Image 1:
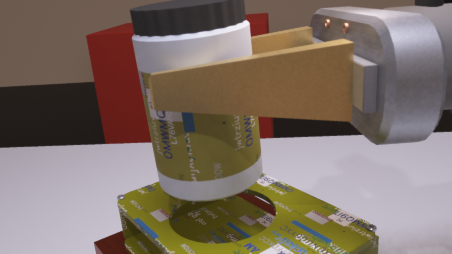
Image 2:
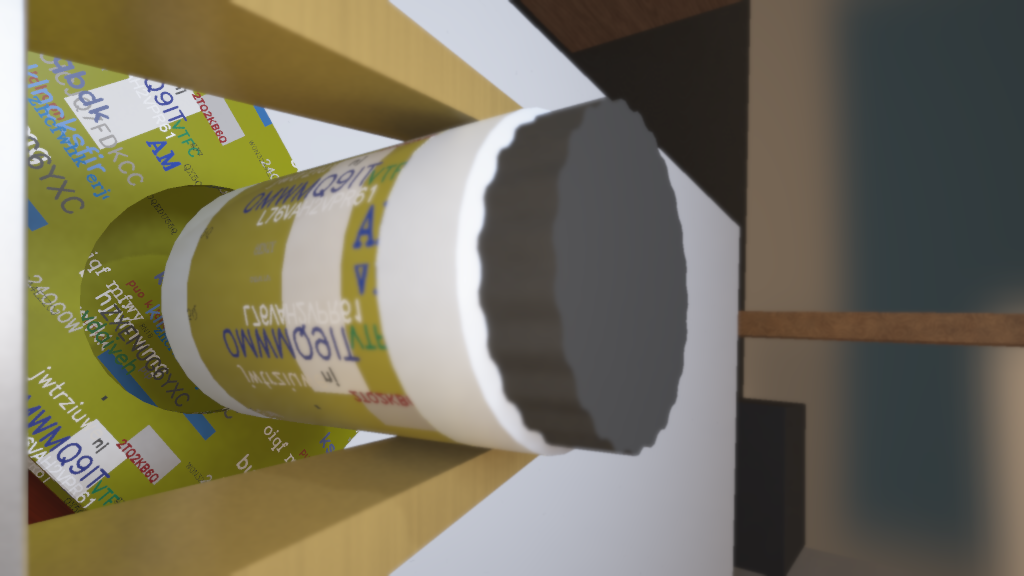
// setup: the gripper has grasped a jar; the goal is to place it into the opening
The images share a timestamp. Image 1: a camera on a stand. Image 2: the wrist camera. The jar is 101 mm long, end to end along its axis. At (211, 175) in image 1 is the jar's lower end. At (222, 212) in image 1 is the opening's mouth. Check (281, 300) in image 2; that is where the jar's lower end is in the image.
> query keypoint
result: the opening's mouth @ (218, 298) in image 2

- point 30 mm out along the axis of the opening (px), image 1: (218, 168)
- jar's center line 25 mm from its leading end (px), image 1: (206, 137)
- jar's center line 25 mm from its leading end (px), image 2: (342, 296)
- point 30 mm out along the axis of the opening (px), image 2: (276, 298)
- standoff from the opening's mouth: 25.1 mm
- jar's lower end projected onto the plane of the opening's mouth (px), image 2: (234, 300)
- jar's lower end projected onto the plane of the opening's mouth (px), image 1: (215, 212)
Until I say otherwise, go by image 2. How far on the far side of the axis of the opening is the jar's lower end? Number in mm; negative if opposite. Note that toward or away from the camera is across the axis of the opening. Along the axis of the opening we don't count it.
+4.5
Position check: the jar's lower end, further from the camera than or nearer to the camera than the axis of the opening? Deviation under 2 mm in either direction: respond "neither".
further
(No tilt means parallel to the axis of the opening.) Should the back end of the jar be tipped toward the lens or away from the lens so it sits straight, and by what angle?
Toward the lens, 2°
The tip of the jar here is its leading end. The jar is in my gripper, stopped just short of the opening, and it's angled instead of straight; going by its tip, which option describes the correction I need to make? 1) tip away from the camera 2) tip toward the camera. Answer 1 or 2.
1
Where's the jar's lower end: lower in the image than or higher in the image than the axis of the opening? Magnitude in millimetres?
0.5 mm lower
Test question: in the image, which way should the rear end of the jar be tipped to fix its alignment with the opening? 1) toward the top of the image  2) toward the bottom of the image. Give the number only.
2
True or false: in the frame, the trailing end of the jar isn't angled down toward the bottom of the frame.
True
